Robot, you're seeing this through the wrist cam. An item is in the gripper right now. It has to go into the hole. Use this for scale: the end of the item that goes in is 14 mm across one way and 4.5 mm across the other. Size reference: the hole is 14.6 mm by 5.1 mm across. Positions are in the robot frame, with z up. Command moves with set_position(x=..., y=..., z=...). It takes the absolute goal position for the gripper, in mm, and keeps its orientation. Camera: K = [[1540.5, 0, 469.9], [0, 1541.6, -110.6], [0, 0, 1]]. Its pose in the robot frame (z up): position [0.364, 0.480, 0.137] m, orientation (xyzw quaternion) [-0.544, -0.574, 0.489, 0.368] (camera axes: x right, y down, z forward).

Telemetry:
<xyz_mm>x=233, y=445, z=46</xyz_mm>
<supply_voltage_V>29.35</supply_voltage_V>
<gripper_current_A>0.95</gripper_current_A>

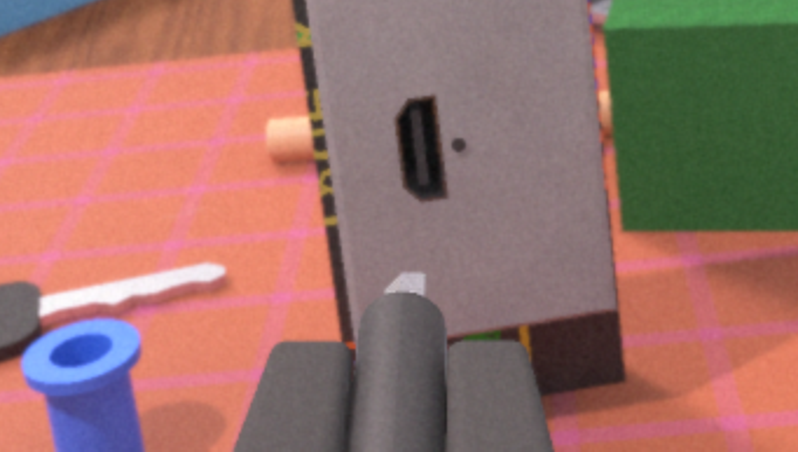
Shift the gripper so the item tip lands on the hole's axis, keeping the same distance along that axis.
set_position(x=231, y=451, z=48)
